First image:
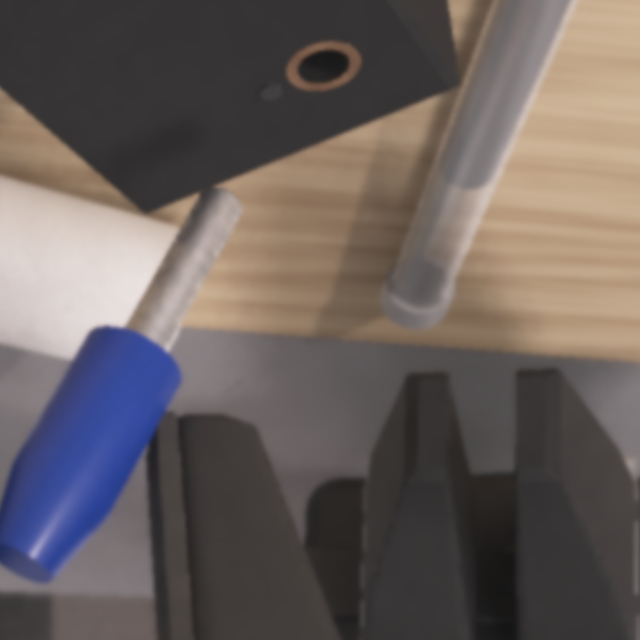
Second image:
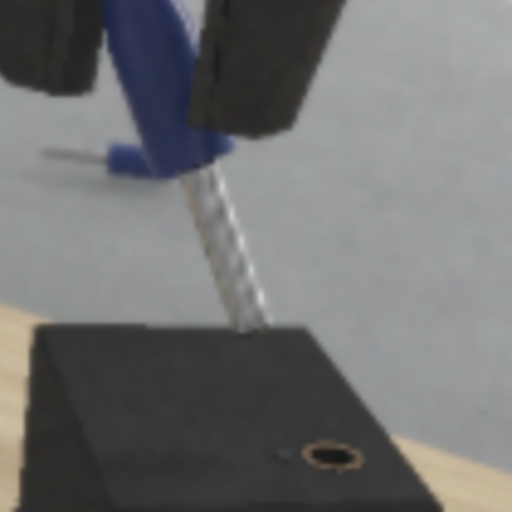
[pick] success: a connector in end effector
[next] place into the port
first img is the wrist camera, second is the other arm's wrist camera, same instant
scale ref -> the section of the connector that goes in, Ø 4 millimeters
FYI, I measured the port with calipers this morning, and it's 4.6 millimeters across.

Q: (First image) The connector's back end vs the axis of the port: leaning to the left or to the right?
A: left
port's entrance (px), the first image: [323, 66]
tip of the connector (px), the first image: [223, 198]
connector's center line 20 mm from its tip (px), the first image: [122, 378]
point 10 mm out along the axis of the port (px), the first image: [333, 160]
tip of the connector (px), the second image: [254, 332]
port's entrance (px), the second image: [332, 456]
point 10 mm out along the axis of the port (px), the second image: [345, 366]
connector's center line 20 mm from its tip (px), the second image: [188, 143]
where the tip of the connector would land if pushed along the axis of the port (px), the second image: [240, 442]
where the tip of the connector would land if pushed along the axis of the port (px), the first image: [215, 84]
